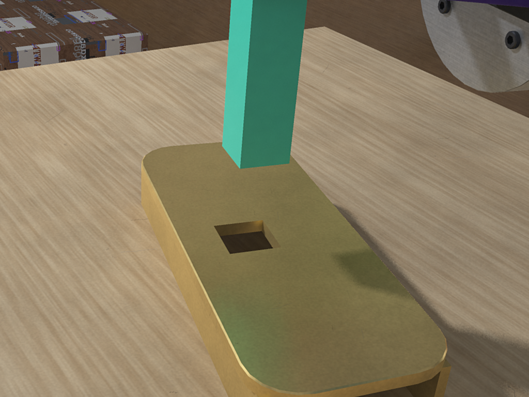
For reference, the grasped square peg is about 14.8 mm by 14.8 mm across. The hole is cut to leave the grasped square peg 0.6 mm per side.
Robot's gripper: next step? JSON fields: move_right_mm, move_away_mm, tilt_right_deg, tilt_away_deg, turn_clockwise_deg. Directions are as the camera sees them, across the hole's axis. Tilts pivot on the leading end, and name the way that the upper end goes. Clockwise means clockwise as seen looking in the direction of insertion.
{"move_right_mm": -0.4, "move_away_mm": -0.2, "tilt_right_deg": 0, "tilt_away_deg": 0, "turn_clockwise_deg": 2}
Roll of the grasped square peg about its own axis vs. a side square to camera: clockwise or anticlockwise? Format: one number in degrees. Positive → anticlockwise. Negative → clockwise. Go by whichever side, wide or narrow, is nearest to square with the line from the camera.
24
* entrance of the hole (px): (246, 236)
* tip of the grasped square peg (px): (255, 154)
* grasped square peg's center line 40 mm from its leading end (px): (267, 16)
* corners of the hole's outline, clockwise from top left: (213, 225), (262, 220), (281, 247), (229, 254)
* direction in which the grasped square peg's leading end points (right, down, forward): [-0.08, 0.87, 0.48]
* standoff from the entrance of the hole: 27.4 mm
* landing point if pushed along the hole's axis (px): (248, 236)
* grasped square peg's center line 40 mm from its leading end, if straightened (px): (267, 16)
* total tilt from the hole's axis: 0 degrees
